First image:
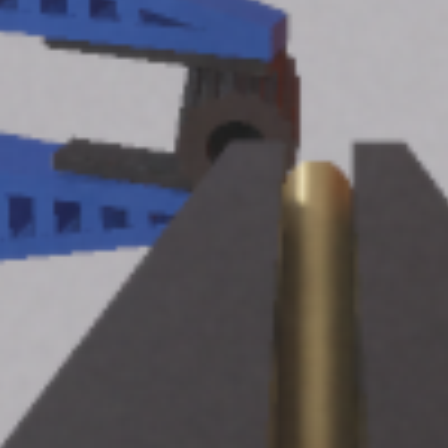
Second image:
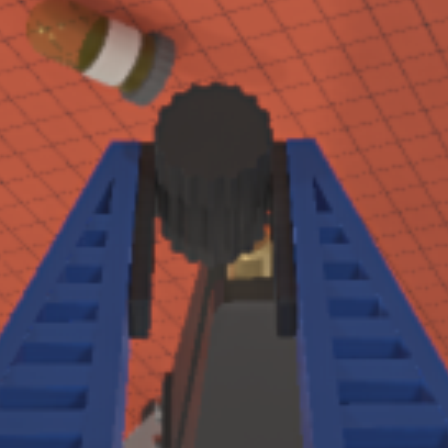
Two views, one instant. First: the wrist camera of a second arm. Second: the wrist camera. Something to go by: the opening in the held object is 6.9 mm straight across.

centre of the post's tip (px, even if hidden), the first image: (318, 186)
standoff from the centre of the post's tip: 20.6 mm
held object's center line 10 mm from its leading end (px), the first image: (240, 113)
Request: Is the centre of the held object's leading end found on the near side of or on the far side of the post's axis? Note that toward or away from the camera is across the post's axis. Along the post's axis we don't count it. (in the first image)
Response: far side
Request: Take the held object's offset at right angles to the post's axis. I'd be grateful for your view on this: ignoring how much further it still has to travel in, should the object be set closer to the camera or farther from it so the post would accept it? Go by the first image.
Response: closer
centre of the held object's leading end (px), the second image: (213, 217)
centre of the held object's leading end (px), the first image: (236, 149)
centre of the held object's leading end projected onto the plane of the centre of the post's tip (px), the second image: (213, 296)
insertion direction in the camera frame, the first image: [0.00, 0.43, -0.90]
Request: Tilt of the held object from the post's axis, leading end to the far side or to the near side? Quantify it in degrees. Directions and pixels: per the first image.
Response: 0 deg
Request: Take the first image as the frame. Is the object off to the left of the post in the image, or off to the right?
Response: It's off to the left.
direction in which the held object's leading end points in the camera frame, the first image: [0.00, 0.43, -0.90]
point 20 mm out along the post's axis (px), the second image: (253, 159)
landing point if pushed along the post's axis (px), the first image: (227, 233)
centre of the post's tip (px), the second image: (250, 236)
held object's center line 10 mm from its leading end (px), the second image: (213, 174)
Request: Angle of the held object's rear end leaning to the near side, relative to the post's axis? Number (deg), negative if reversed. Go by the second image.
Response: 0
